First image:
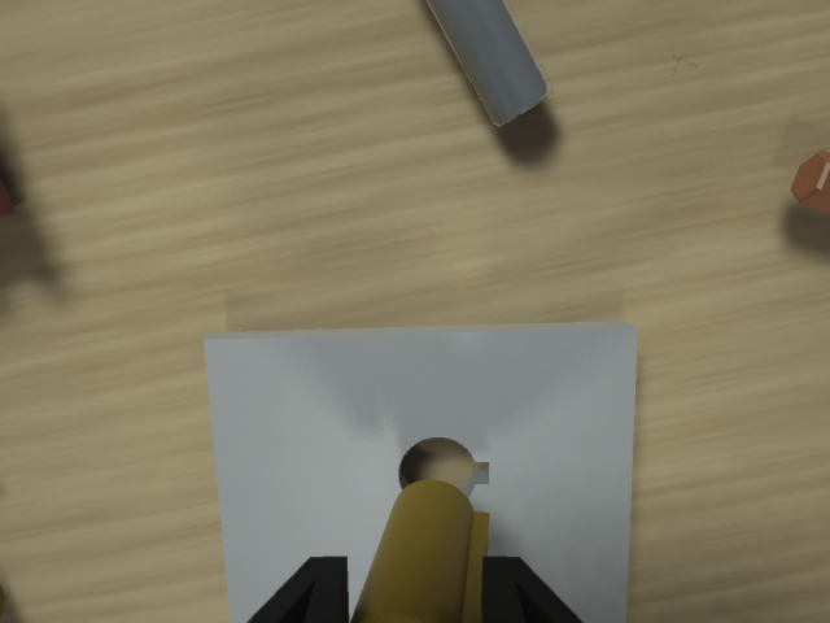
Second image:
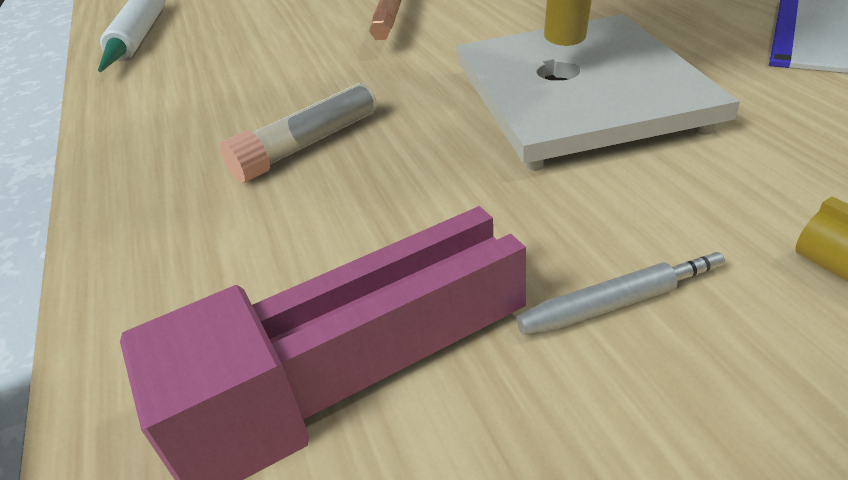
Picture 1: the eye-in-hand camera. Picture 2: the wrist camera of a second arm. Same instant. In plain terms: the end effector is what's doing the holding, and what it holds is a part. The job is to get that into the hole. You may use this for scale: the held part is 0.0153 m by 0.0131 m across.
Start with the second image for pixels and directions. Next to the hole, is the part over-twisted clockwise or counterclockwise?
clockwise
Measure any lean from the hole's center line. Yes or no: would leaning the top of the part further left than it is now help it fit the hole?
yes
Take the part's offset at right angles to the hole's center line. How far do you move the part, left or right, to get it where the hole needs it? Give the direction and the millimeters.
1.6 mm left
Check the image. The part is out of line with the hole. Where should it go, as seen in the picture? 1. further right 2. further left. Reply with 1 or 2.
2
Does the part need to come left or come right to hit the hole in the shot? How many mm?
Left, 1.6 mm
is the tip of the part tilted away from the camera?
yes
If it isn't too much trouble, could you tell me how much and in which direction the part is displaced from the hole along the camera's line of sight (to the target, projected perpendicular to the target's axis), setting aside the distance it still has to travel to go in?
0.7 mm toward the camera
